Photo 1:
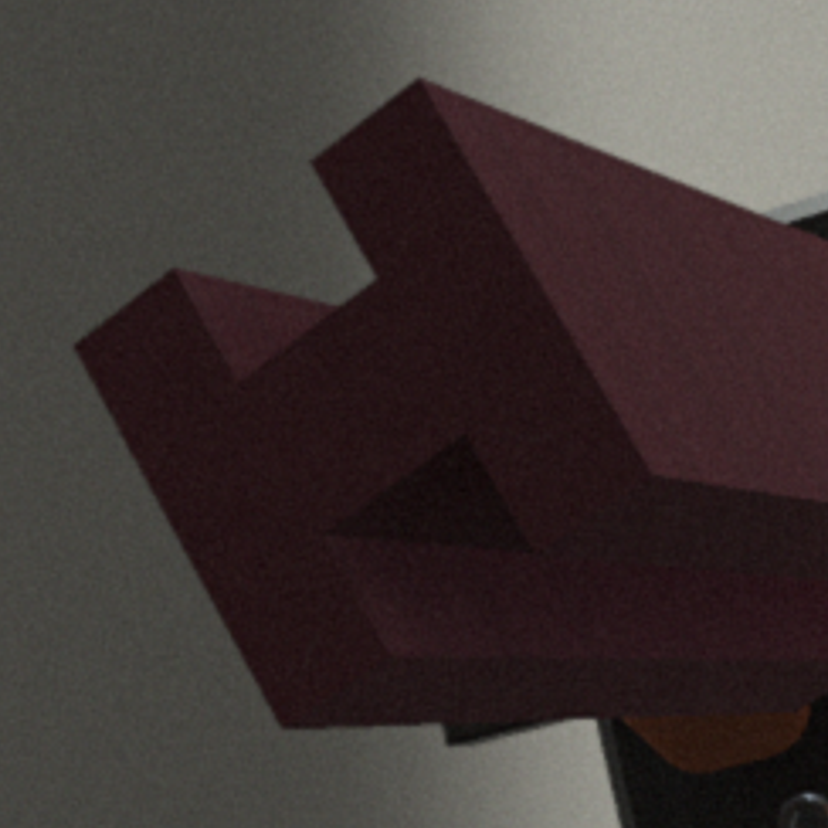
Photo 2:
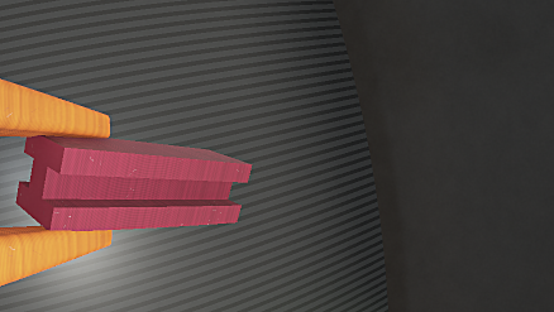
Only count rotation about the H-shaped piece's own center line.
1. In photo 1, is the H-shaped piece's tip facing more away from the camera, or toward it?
Toward
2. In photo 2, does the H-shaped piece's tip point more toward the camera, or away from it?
Away
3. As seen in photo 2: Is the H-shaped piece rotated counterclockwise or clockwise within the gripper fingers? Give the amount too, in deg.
Clockwise, 18 degrees
